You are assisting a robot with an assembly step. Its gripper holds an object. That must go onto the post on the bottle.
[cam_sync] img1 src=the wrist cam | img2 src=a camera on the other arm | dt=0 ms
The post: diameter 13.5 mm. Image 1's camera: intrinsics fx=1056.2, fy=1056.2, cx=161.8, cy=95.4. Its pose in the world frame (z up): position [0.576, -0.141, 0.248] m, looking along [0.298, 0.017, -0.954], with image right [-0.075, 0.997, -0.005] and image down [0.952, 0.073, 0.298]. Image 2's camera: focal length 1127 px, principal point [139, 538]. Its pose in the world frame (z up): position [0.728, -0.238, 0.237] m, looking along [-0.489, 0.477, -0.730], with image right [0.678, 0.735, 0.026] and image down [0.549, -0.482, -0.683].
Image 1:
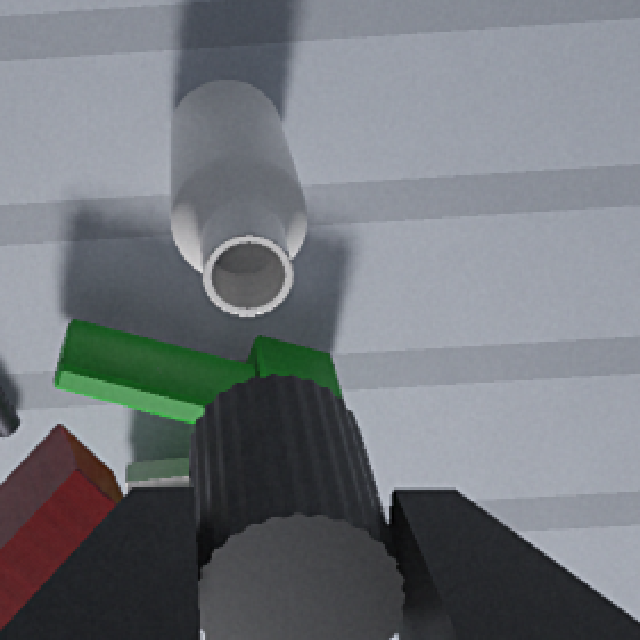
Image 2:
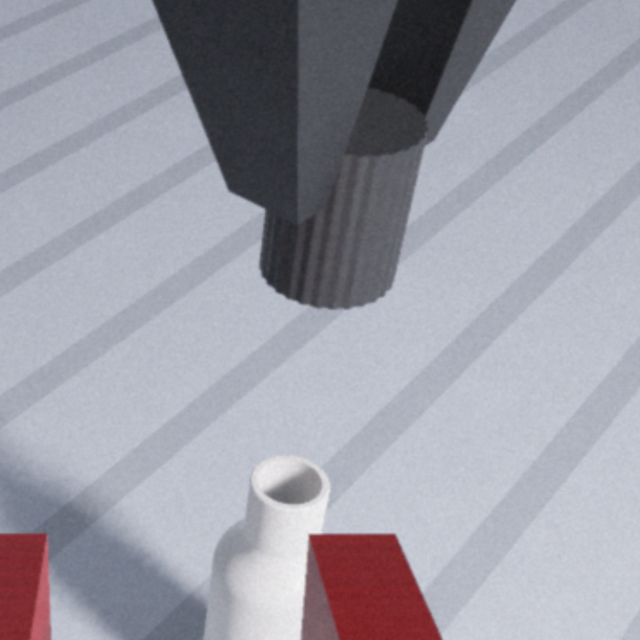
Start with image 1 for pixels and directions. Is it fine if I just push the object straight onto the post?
Yes. It's lined up and straight, so push it straight on.
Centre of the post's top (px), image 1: [248, 275]
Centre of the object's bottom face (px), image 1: [275, 449]
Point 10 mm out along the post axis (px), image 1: [253, 309]
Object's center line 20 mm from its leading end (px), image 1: [296, 583]
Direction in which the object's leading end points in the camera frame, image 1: [0.00, -0.30, 0.95]
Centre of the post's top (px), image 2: [289, 481]
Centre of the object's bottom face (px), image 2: [326, 269]
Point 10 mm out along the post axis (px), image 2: [297, 437]
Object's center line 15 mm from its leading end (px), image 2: [343, 172]
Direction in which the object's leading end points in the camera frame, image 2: [-0.03, 0.68, 0.73]
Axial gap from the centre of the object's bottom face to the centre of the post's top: 41.7 mm
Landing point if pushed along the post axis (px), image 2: [290, 481]
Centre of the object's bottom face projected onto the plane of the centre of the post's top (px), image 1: [248, 276]
